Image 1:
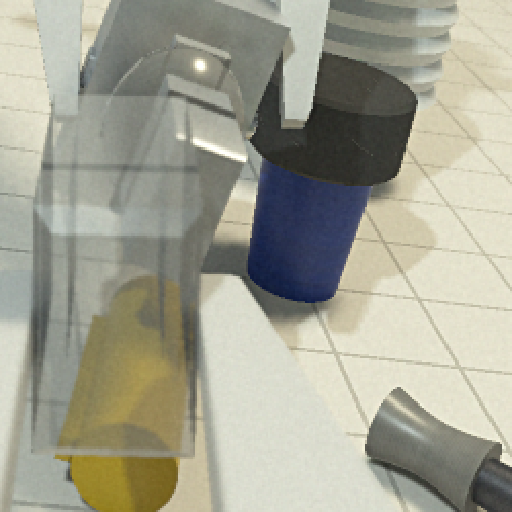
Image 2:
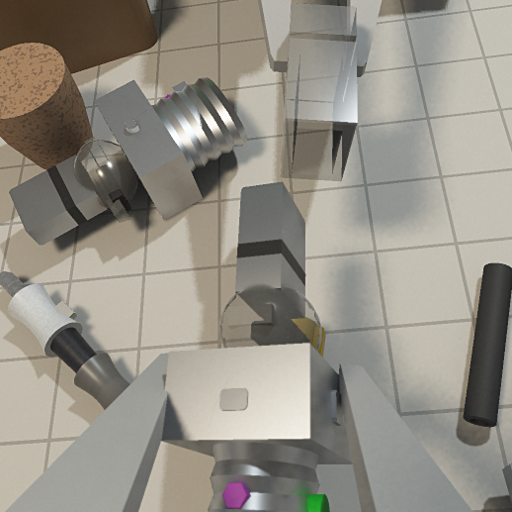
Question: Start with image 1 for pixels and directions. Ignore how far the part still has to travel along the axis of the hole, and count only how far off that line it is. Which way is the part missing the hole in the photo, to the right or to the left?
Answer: It's missing it to the right.
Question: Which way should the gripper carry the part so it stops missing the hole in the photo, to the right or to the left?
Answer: It should carry it to the left.
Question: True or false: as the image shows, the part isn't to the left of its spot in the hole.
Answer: True
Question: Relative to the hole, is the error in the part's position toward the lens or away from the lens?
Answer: Away from the lens
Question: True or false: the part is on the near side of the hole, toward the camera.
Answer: False
